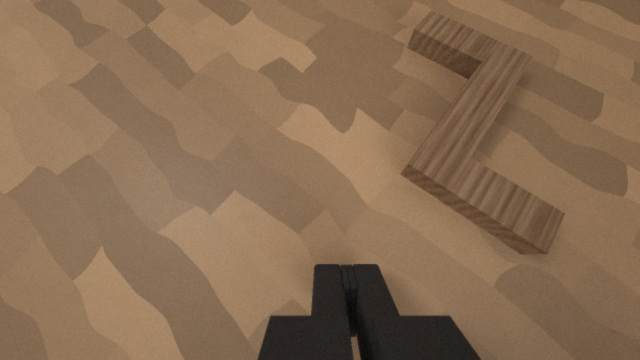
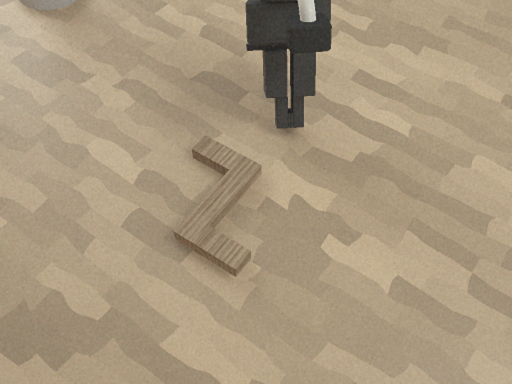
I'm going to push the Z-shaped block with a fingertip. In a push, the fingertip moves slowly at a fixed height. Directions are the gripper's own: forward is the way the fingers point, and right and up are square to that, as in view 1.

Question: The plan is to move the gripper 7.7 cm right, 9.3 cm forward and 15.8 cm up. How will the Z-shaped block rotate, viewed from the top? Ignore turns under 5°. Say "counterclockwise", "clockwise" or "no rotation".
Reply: clockwise

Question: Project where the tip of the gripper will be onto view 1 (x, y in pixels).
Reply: (441, 9)
